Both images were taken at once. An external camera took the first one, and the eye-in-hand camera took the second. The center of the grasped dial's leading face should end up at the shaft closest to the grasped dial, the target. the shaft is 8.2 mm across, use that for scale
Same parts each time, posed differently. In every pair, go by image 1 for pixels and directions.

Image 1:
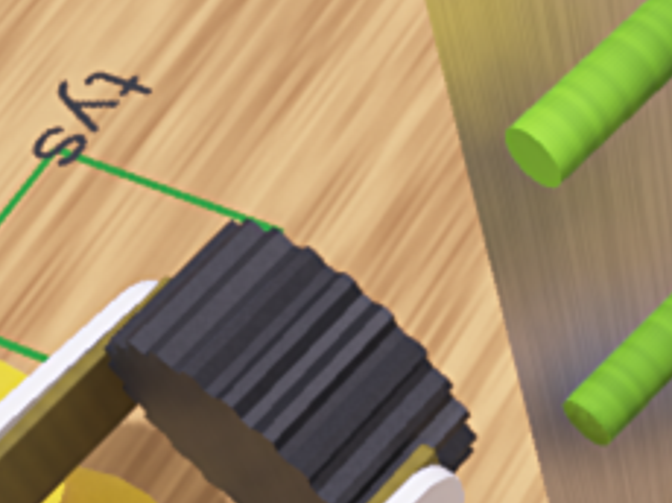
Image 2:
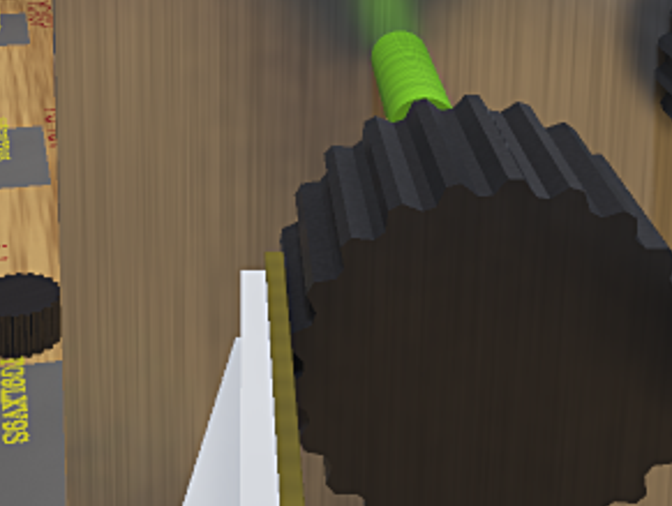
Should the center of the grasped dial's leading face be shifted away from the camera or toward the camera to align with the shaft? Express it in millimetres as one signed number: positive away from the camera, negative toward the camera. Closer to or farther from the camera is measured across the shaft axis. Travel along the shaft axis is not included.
-2.1

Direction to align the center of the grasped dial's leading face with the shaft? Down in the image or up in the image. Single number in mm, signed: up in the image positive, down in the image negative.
0.9

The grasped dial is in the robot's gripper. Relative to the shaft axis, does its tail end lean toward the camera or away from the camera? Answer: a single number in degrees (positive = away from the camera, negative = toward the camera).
0.8
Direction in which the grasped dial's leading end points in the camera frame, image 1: [0.60, -0.73, 0.33]
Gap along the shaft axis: 29.1 mm

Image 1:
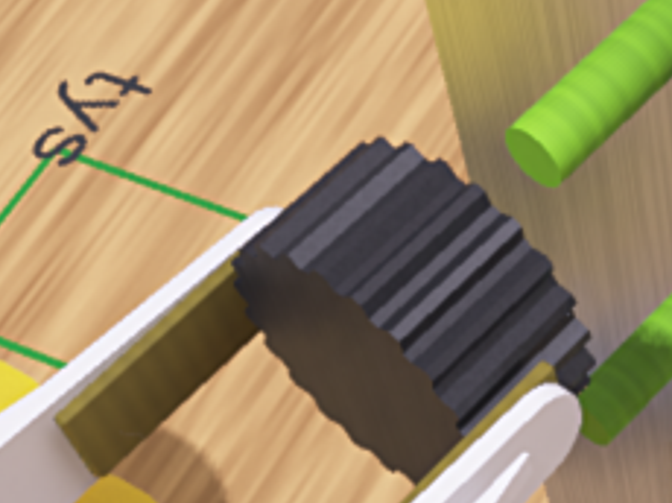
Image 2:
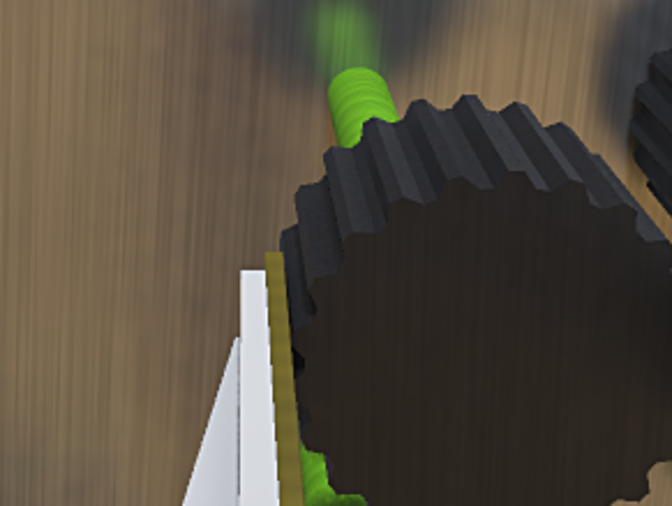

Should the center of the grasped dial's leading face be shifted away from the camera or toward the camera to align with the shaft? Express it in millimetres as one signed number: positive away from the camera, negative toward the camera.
2.4

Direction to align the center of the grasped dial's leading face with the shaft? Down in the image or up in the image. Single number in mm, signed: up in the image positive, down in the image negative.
4.1

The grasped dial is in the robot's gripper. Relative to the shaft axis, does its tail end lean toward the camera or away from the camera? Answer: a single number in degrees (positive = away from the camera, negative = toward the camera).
-1.2
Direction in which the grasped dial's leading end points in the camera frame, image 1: [0.62, -0.69, 0.38]
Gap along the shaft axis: 15.3 mm

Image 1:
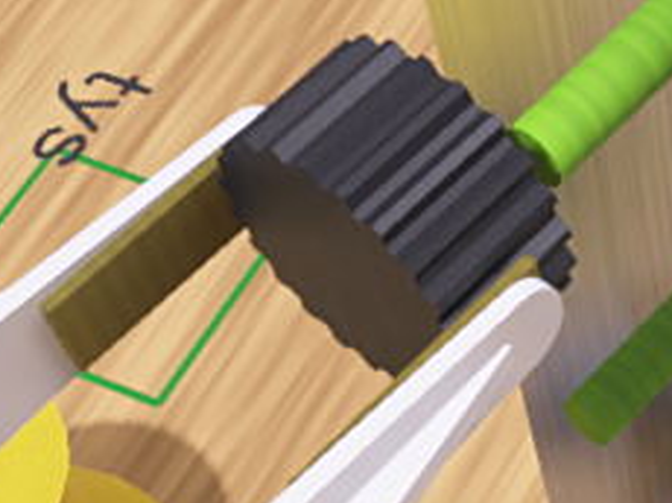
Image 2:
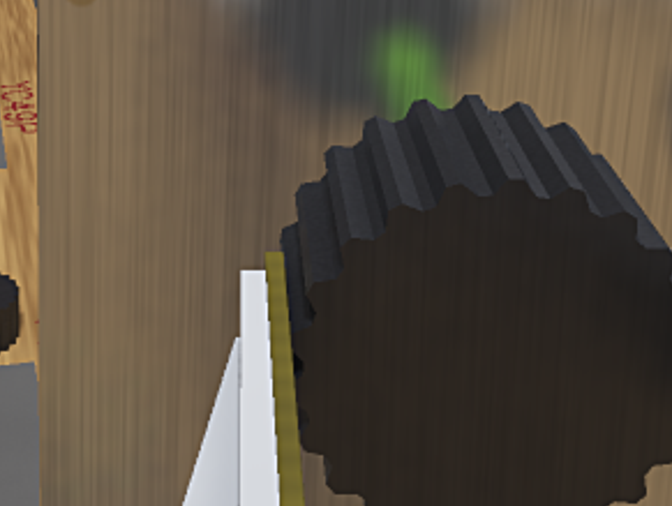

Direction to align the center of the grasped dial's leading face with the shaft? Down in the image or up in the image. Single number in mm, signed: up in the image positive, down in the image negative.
-4.8

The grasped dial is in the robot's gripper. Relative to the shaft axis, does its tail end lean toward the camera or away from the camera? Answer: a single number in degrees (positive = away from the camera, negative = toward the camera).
0.0
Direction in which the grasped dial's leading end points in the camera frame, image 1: [0.63, -0.69, 0.36]
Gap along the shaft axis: 8.1 mm

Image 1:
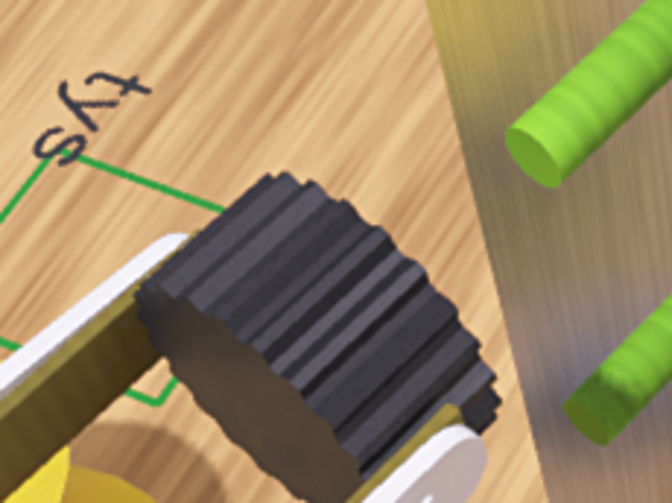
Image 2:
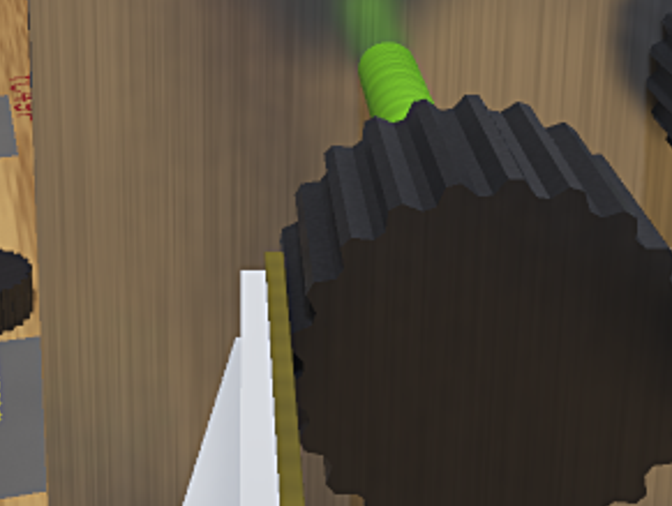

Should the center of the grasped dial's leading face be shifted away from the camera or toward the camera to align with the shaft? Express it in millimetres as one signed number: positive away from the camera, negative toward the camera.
0.0

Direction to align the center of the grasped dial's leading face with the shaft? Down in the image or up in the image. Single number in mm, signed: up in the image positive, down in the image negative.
0.0

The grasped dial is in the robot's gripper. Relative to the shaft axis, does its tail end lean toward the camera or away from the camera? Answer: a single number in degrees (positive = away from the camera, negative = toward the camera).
0.0
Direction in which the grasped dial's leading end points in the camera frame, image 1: [0.63, -0.69, 0.36]
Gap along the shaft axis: 24.4 mm

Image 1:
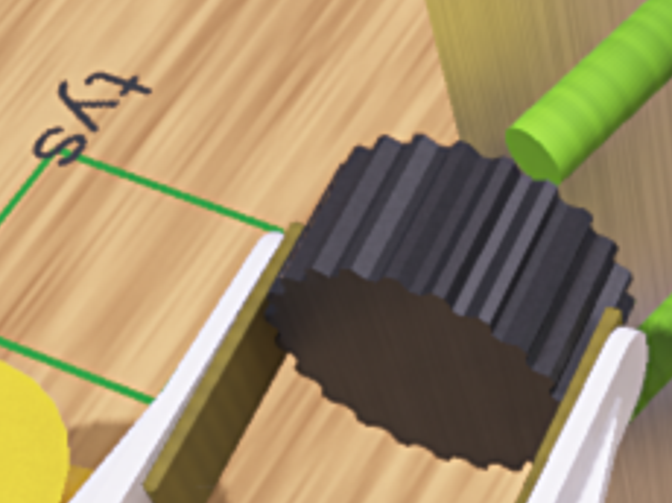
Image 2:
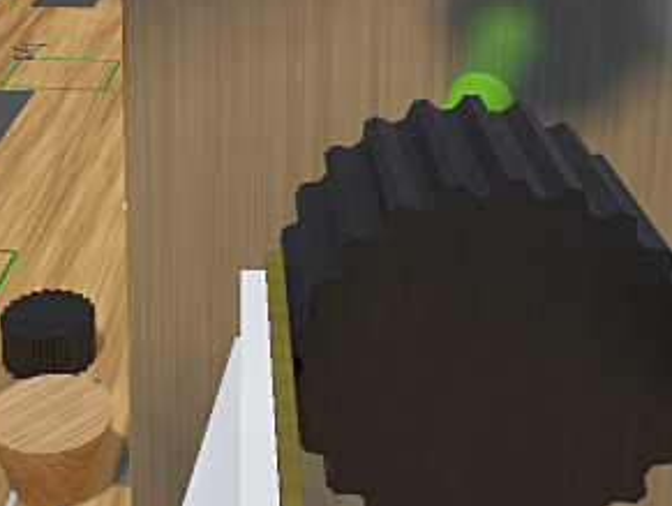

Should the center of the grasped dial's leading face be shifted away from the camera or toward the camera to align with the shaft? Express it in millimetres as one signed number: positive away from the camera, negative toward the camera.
0.4

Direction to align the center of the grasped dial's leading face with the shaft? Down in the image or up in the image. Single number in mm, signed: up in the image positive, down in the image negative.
3.3

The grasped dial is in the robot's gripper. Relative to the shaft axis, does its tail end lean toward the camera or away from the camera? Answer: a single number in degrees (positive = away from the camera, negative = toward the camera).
-10.1
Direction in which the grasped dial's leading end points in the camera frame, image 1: [0.34, -0.84, 0.43]
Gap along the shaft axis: 11.3 mm

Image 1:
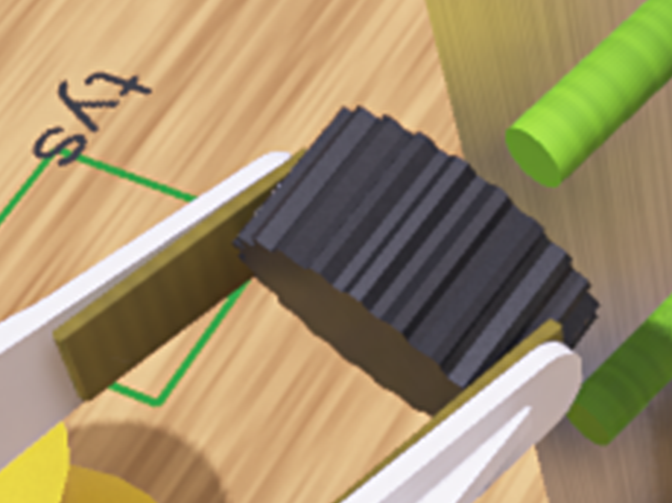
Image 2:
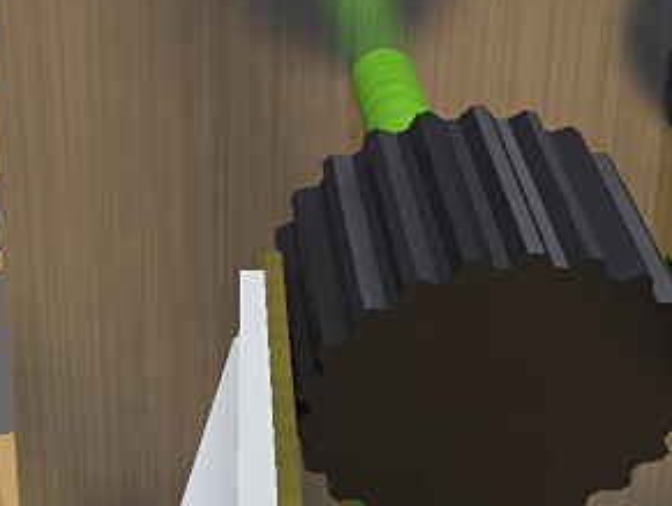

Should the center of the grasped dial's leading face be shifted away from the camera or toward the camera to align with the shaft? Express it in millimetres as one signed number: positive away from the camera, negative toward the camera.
1.4

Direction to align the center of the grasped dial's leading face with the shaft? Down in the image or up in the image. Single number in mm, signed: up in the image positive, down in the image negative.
-0.1

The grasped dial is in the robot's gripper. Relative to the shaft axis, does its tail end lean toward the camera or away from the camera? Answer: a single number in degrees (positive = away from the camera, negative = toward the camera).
7.9
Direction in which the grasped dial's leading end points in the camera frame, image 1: [0.57, -0.80, 0.20]
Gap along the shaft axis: 10.9 mm
